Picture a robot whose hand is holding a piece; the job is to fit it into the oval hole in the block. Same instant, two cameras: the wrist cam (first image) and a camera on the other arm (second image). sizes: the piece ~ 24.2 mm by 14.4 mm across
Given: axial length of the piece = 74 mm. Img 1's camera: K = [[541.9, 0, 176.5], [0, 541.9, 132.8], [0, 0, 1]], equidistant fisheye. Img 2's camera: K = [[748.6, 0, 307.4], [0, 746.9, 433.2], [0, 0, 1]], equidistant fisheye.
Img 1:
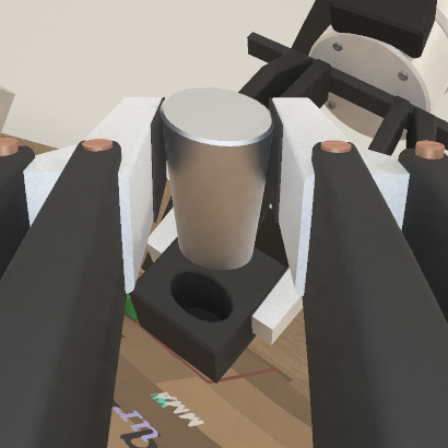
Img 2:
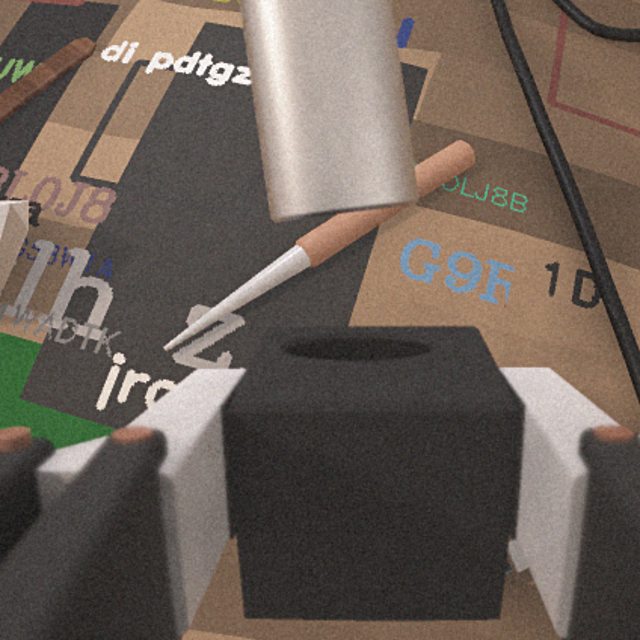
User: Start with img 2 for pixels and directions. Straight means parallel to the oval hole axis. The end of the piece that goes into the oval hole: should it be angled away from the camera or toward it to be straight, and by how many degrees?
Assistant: Away from the camera, 5.9°

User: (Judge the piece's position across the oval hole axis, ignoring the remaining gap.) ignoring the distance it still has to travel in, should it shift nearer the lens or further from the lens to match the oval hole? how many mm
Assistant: further from the lens, 7.7 mm

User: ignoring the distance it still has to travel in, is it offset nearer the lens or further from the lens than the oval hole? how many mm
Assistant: nearer the lens, 7.7 mm

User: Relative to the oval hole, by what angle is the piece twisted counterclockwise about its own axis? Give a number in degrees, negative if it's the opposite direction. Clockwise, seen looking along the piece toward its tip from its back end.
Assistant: 25.7

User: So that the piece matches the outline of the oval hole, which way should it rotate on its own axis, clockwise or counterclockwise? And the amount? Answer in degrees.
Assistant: clockwise, 25.7°

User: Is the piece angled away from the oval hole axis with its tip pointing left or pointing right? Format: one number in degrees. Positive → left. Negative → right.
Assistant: -6.2

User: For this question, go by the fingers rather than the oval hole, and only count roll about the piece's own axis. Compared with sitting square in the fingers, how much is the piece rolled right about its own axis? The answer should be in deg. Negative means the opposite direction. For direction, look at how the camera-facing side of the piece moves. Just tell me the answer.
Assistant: -11.5
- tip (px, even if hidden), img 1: (215, 249)
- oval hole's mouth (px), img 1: (200, 295)
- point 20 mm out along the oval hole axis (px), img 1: (198, 269)
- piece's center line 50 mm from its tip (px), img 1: (216, 171)
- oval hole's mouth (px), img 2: (358, 345)
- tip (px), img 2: (347, 212)
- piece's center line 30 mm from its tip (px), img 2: (320, 25)
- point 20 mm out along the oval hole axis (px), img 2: (356, 229)
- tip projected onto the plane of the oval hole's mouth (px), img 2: (350, 359)
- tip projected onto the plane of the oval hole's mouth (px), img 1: (216, 282)

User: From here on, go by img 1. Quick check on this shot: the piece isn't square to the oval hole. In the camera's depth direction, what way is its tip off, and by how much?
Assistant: Away from the camera, 8.4°

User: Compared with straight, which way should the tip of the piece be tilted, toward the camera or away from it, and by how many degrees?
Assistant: Toward the camera, 8.4°
